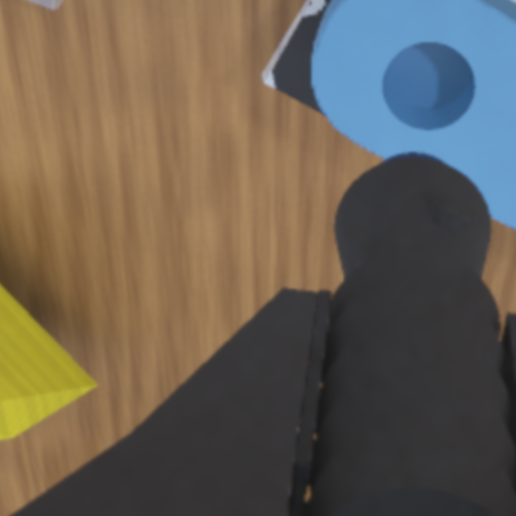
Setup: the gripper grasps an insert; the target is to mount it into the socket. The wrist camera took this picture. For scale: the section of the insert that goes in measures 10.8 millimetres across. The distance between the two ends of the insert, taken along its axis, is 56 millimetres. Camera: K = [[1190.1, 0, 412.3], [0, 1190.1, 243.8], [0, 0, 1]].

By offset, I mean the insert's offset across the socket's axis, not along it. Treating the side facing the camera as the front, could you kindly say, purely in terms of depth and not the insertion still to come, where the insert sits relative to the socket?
Behind it
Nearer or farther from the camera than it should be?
farther
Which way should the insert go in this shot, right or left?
It should go right.
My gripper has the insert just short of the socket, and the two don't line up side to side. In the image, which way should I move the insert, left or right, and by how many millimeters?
Right, 2.0 mm
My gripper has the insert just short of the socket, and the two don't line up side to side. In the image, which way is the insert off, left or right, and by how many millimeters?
Left, 2.0 mm
